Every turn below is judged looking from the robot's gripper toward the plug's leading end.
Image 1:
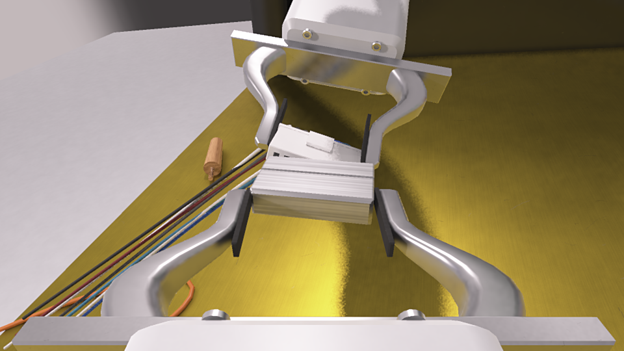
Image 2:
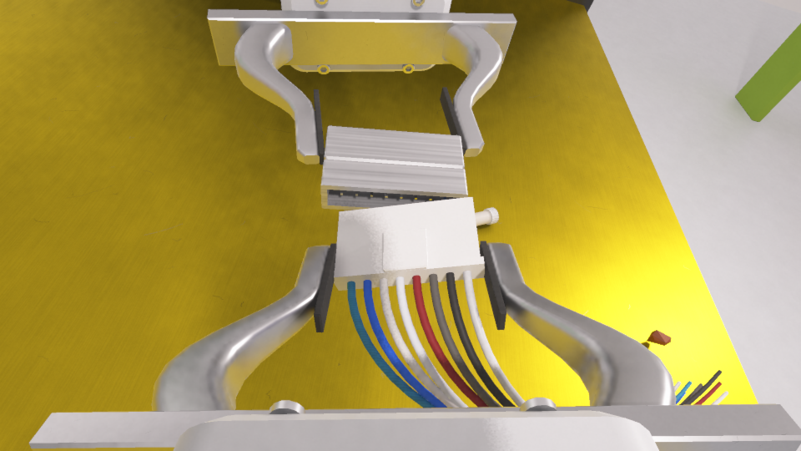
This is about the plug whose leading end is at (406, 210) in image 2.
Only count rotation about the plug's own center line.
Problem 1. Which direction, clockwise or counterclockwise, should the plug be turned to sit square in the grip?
Clockwise
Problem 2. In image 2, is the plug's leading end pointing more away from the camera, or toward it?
Away
